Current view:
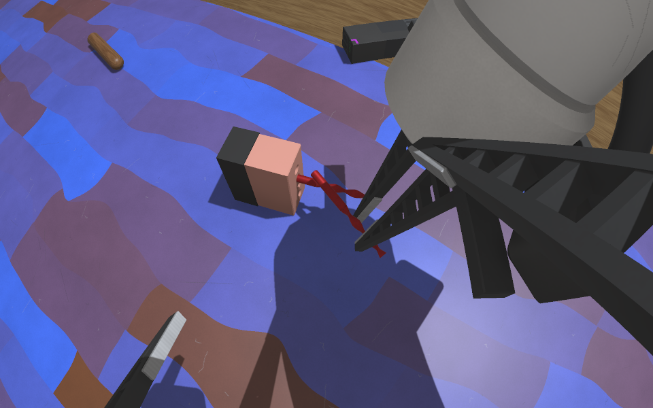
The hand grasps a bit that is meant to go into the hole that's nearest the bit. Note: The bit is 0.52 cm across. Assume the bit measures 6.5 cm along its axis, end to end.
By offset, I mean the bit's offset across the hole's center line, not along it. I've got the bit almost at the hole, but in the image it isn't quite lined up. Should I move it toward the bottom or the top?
bottom
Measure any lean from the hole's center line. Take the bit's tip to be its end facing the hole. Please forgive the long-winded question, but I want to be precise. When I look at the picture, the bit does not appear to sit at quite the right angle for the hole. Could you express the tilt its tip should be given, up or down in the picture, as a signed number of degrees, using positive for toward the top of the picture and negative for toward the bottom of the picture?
-33°
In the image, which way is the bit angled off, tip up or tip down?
Tip up
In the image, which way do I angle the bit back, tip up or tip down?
Tip down
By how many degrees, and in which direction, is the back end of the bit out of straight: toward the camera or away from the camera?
11°, toward the camera
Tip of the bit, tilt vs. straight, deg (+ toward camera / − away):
-11°
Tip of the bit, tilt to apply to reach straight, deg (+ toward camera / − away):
11°
